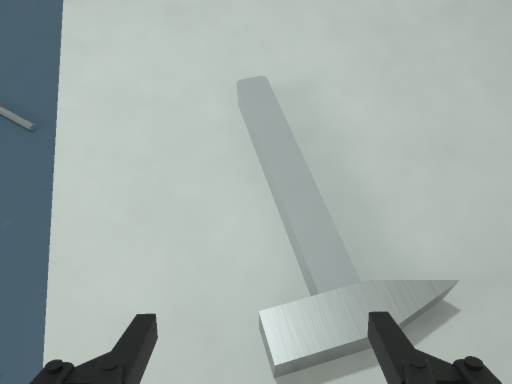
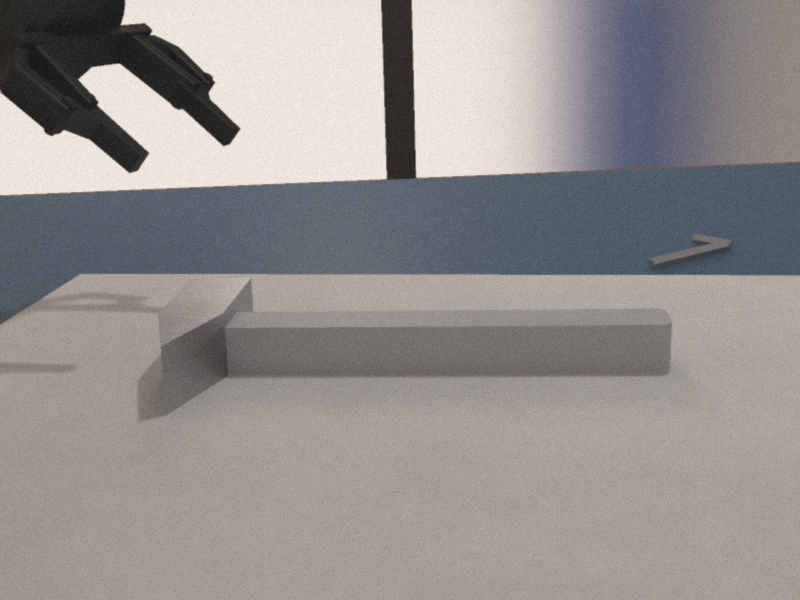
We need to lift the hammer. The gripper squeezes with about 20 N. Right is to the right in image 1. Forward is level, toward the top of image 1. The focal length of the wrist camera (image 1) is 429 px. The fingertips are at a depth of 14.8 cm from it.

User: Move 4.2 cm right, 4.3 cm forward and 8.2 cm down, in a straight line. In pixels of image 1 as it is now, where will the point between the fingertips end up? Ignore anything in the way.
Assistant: (336, 296)

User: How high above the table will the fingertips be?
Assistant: 0.0 cm

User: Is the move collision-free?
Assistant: No.

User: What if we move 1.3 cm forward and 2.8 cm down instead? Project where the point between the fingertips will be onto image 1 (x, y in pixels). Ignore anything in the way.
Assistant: (262, 317)

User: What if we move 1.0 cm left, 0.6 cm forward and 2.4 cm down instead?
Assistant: (237, 330)

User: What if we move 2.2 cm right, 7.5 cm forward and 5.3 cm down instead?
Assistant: (302, 220)

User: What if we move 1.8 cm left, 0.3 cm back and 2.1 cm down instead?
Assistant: (216, 351)
